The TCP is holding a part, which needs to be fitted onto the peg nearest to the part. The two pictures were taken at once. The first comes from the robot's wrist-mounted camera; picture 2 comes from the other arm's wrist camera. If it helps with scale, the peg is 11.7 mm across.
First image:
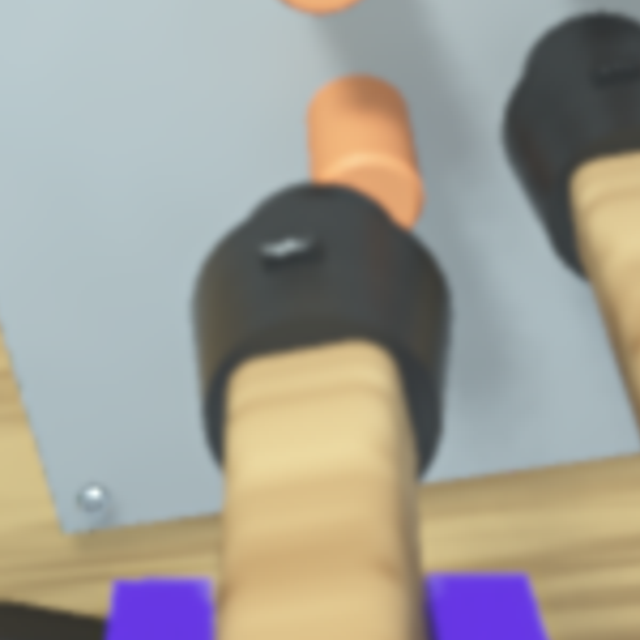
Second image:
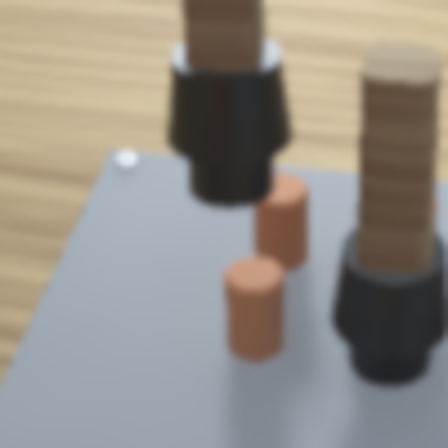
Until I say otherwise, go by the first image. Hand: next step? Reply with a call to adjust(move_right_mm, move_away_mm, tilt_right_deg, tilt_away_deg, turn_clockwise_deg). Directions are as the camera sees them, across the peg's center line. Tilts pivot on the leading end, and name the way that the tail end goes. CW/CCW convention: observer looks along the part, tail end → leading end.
adjust(5.3, 4.9, 2, 5, 0)
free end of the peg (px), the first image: (368, 205)
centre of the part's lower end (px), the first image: (320, 256)
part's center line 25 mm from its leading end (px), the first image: (321, 401)
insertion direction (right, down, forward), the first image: [0.04, -0.42, 0.91]
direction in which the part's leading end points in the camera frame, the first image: [0.09, -0.33, 0.94]
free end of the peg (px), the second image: (254, 273)
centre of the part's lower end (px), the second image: (232, 187)
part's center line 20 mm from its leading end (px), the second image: (228, 93)
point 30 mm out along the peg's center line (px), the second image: (250, 144)
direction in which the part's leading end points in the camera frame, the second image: [0.05, 0.87, 0.50]
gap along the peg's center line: 15.9 mm
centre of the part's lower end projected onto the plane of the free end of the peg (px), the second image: (234, 253)
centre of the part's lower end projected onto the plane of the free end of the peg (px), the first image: (313, 169)
